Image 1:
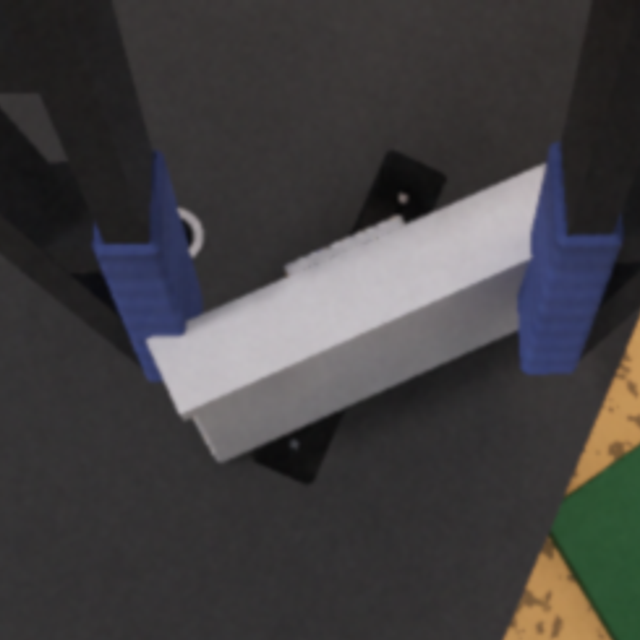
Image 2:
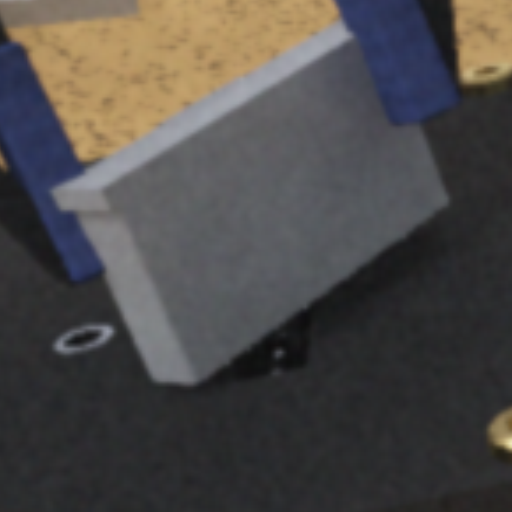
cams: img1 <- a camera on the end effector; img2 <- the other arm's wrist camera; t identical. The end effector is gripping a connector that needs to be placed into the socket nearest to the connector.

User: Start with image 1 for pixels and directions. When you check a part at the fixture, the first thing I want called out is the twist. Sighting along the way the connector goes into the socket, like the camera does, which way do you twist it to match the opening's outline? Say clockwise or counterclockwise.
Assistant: counterclockwise
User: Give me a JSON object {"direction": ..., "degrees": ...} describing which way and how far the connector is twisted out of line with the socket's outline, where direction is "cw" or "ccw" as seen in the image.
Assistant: {"direction": "cw", "degrees": 42}
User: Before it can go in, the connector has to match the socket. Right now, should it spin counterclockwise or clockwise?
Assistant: counterclockwise
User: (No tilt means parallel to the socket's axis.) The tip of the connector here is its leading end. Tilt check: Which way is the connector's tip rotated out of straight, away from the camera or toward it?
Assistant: The tip is rotated 2° toward the camera.
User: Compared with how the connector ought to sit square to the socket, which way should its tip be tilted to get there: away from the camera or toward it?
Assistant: Away from the camera
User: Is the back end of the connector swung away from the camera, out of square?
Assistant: Yes
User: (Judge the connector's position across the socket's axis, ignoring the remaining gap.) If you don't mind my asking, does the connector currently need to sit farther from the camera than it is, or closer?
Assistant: farther
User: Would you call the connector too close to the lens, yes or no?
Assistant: Yes
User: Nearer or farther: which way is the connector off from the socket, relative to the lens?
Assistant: Nearer
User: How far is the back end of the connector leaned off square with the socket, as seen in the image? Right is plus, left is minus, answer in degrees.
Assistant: -6°
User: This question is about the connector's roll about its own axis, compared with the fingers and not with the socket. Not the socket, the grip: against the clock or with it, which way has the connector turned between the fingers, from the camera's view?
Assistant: against
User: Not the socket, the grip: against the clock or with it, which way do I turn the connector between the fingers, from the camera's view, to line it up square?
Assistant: with
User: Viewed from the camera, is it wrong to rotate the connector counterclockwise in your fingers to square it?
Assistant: Yes
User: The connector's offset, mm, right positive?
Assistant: 3.1 mm
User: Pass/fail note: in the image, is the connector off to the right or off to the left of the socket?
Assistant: Off to the right
